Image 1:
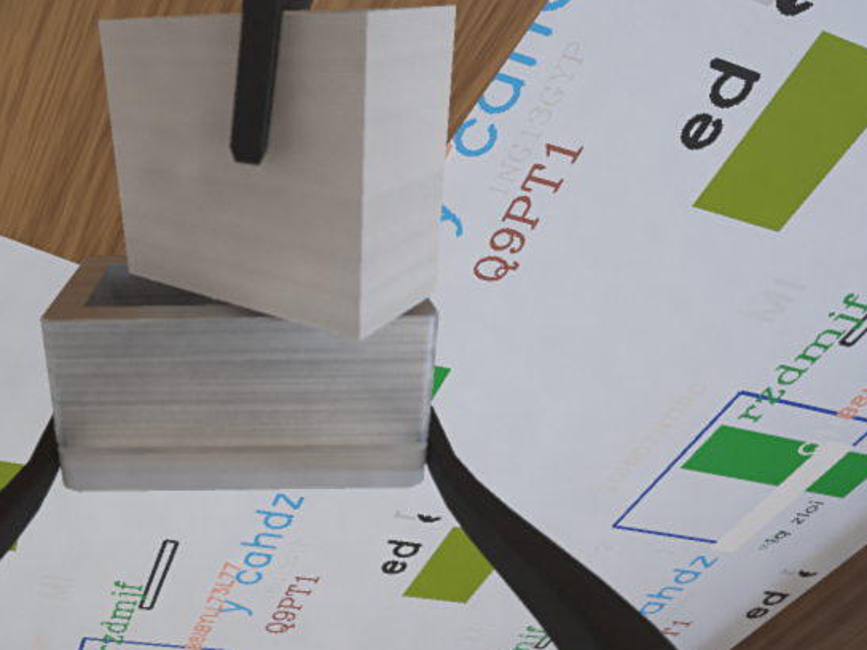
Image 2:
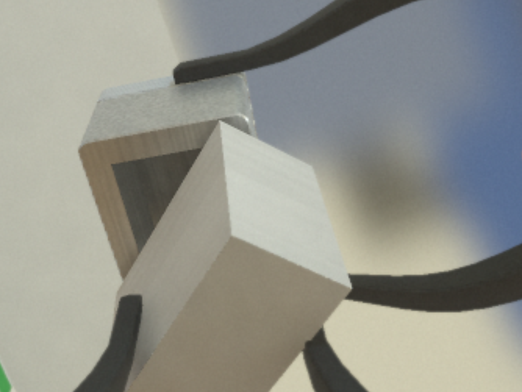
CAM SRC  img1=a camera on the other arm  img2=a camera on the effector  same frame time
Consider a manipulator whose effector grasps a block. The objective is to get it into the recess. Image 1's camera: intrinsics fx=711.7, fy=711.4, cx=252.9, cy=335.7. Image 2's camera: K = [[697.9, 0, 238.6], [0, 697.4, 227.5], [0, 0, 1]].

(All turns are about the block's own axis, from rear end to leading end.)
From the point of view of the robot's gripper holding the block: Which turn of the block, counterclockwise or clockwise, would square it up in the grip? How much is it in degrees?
Counterclockwise, 31 degrees
